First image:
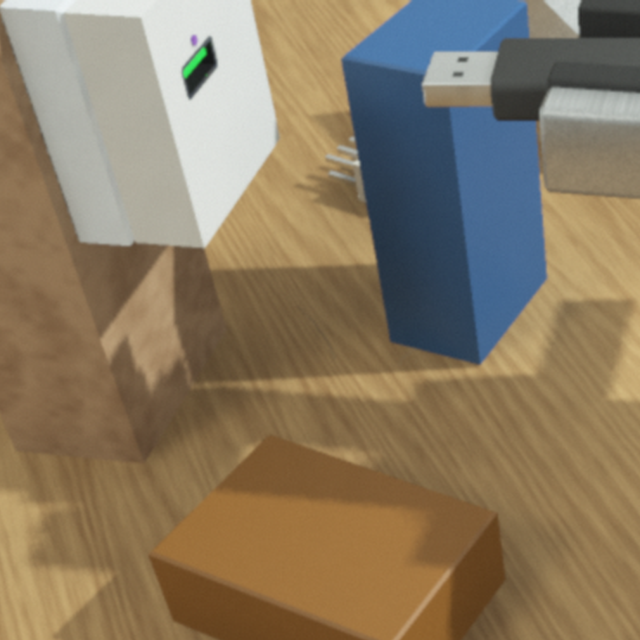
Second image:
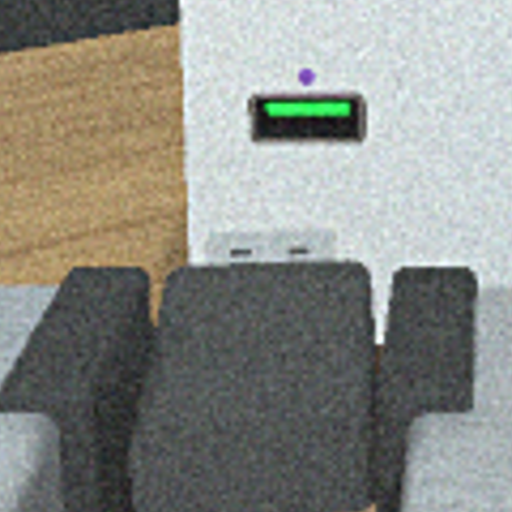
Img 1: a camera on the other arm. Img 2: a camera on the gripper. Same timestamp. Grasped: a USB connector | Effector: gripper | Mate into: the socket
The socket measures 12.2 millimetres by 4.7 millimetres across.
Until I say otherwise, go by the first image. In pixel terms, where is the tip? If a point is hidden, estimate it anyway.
[429, 79]

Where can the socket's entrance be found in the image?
[199, 67]

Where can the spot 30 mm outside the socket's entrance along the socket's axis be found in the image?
[364, 77]

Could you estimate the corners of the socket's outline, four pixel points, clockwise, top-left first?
[210, 39], [216, 63], [189, 96], [182, 71]

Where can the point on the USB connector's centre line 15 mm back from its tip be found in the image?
[515, 78]

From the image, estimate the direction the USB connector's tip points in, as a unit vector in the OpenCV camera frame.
[-1.00, -0.01, 0.04]

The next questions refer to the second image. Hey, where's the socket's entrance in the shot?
[307, 118]

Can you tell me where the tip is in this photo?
[272, 252]

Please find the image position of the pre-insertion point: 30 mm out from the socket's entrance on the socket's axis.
[276, 209]

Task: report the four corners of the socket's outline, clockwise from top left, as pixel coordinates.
[255, 99], [358, 99], [359, 137], [256, 137]

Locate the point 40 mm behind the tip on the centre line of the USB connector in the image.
[258, 451]

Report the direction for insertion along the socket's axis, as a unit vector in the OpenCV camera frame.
[0.00, -0.20, 0.98]

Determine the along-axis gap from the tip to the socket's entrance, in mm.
41.4 mm

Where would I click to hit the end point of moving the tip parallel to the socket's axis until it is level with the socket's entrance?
[315, 118]

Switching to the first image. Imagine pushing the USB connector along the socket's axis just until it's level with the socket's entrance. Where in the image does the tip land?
[202, 64]

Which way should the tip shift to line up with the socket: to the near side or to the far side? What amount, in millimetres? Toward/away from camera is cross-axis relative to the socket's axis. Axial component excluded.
near side, 0.9 mm

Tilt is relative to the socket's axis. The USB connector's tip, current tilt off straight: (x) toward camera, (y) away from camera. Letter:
x

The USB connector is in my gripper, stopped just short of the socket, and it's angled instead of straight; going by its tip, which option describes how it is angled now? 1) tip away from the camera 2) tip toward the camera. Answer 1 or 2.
2

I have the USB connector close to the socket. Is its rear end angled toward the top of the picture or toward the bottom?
Top

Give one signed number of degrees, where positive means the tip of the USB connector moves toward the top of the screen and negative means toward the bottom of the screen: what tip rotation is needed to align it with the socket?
4

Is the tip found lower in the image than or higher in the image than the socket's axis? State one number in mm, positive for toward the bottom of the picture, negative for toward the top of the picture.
-0.5

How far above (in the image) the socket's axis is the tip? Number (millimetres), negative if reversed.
0.5

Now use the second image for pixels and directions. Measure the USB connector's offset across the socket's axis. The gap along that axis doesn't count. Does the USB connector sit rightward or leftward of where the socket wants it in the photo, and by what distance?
Rightward, 0.9 mm
